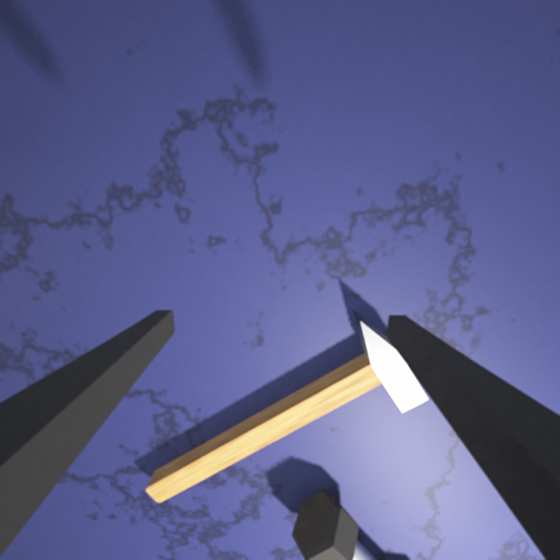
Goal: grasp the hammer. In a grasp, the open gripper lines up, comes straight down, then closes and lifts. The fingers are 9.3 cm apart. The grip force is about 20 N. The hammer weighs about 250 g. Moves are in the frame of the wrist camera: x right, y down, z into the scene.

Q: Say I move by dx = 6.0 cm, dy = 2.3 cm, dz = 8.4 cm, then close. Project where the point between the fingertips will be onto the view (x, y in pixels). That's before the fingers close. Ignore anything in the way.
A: (362, 337)

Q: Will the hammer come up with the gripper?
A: Yes

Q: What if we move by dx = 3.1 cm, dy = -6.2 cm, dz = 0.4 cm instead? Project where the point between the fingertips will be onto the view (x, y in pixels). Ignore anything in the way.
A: (349, 184)

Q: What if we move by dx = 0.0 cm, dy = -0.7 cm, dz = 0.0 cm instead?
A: (280, 307)

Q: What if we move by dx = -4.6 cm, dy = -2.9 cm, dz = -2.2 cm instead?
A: (151, 252)

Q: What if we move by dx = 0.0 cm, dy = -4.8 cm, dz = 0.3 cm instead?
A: (280, 215)
